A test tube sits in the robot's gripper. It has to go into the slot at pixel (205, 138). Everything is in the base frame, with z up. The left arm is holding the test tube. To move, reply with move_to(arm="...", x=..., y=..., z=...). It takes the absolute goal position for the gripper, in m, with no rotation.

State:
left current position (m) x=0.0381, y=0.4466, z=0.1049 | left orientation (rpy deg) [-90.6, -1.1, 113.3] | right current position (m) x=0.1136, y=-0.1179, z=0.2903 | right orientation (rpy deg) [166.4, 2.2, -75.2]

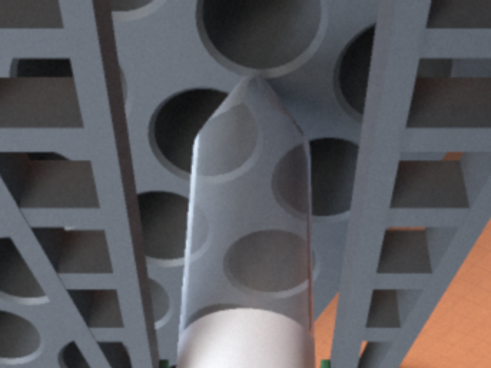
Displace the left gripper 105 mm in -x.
move_to(arm="left", x=-0.0669, y=0.4466, z=0.1049)

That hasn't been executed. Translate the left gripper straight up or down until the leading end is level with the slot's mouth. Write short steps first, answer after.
Now at x=0.0381, y=0.4466, z=0.1049
Move by x=0.0000, y=0.0000, z=-0.0019
x: 0.0381 + 0.0000 = 0.0381
y: 0.4466 + 0.0000 = 0.4466
z: 0.1049 - 0.0019 = 0.1030
=> move_to(arm="left", x=0.0381, y=0.4466, z=0.1030)
